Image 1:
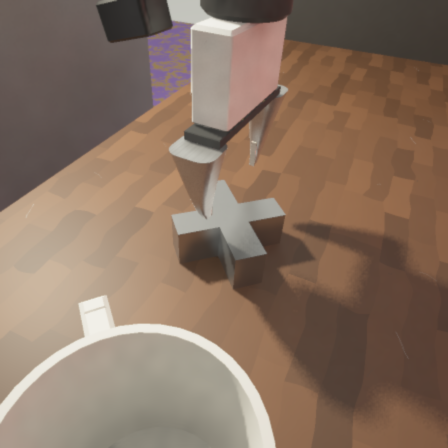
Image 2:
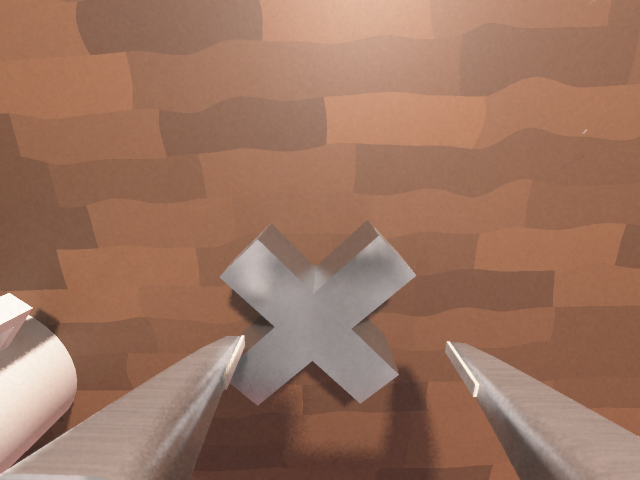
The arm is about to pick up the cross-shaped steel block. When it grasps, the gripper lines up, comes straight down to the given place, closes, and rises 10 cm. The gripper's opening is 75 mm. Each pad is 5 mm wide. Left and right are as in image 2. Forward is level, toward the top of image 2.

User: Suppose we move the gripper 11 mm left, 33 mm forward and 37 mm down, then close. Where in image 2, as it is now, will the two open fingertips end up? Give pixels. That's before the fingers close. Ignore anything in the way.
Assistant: (235, 230) and (397, 235)

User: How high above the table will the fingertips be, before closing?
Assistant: 12 mm

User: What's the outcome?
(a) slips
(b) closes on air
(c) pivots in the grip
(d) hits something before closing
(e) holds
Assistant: a
